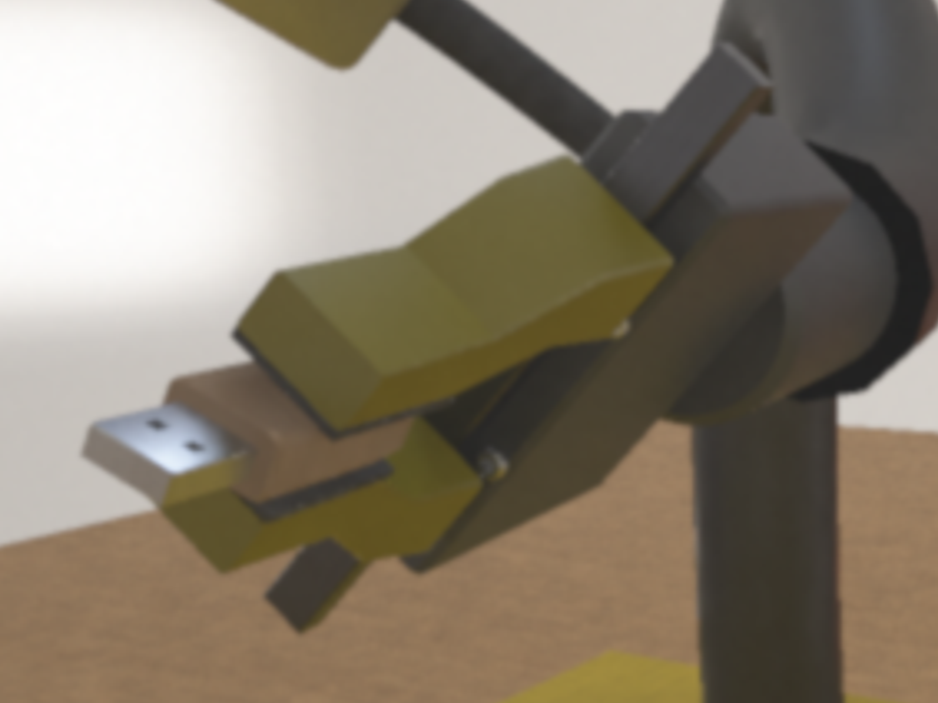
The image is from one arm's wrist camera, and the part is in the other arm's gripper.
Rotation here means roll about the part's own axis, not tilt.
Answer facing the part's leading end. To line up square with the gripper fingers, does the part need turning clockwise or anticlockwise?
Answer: clockwise

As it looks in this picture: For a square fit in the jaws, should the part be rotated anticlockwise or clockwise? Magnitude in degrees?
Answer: clockwise, 17°

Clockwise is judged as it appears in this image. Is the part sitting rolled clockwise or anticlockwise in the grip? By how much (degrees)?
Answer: anticlockwise, 17°

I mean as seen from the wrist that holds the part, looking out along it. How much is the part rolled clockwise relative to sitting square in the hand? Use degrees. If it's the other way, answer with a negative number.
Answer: 17
